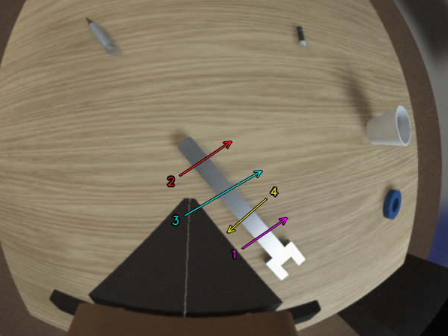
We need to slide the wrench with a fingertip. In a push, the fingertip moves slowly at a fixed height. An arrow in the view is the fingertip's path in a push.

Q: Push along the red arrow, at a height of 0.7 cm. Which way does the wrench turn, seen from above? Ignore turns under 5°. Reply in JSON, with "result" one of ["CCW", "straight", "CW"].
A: {"result": "CW"}
